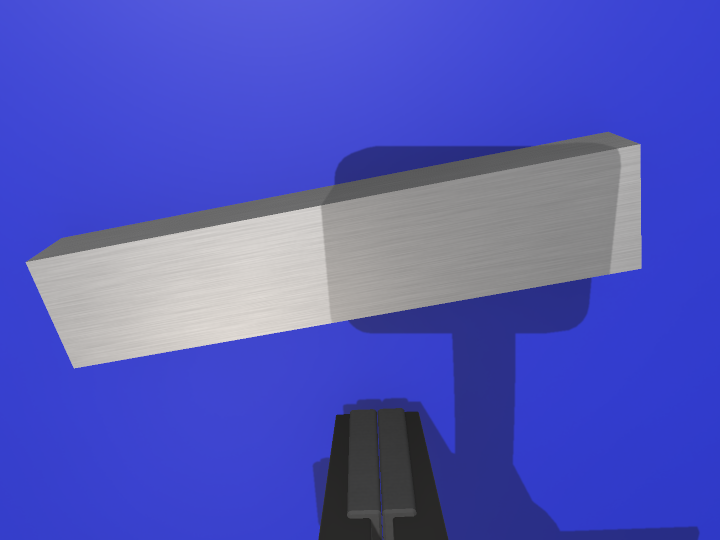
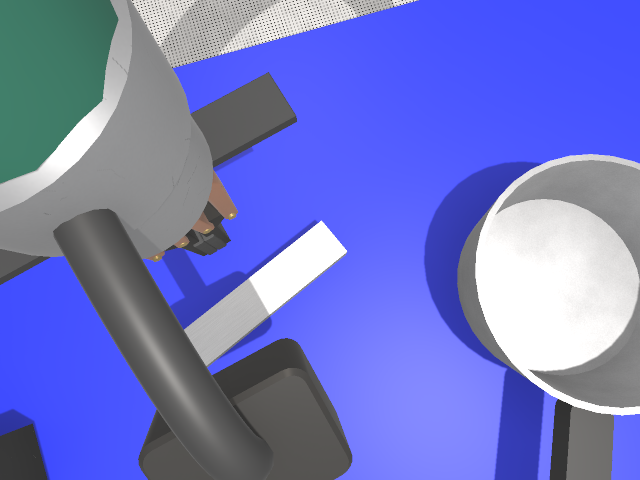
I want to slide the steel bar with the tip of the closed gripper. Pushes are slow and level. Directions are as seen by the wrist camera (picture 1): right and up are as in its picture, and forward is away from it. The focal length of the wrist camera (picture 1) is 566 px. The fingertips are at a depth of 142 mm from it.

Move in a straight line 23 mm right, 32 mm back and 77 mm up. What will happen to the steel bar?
It slides, and turns counterclockwise by about 35° (seen from above).
